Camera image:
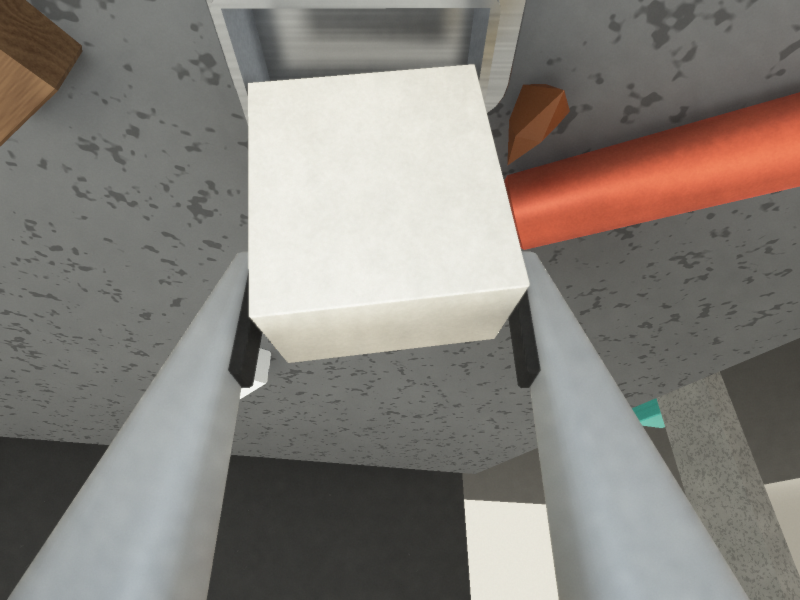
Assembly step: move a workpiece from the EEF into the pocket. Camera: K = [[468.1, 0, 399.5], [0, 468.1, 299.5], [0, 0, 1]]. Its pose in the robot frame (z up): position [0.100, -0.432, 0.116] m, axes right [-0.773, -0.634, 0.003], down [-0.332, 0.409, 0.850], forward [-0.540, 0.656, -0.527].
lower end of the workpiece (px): (366, 124)
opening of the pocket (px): (362, 92)
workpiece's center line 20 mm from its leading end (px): (377, 214)
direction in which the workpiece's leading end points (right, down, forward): [-0.12, -0.92, 0.37]
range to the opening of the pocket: 10.1 cm
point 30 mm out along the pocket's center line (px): (354, 206)
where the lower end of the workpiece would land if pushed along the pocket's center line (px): (368, 96)

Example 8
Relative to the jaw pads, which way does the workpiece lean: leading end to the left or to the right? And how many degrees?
7° left

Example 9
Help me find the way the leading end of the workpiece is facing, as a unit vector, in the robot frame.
[0.20, -0.05, -0.98]

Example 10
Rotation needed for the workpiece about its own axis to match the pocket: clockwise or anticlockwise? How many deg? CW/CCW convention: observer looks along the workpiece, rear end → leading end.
0°

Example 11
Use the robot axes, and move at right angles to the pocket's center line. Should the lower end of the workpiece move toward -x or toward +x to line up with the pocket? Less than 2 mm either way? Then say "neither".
neither

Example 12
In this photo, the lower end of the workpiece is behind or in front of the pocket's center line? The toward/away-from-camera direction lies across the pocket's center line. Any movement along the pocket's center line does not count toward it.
behind

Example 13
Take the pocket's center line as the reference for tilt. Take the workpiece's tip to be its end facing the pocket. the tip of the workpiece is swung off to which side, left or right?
left

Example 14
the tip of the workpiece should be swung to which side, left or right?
right

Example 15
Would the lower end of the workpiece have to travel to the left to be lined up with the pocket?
yes

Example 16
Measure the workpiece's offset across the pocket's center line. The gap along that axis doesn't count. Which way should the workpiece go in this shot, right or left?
It should go left.

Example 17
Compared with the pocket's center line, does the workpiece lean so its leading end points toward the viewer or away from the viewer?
toward

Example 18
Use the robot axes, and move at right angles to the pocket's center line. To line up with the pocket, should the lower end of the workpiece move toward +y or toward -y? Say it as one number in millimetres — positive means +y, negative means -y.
0.0
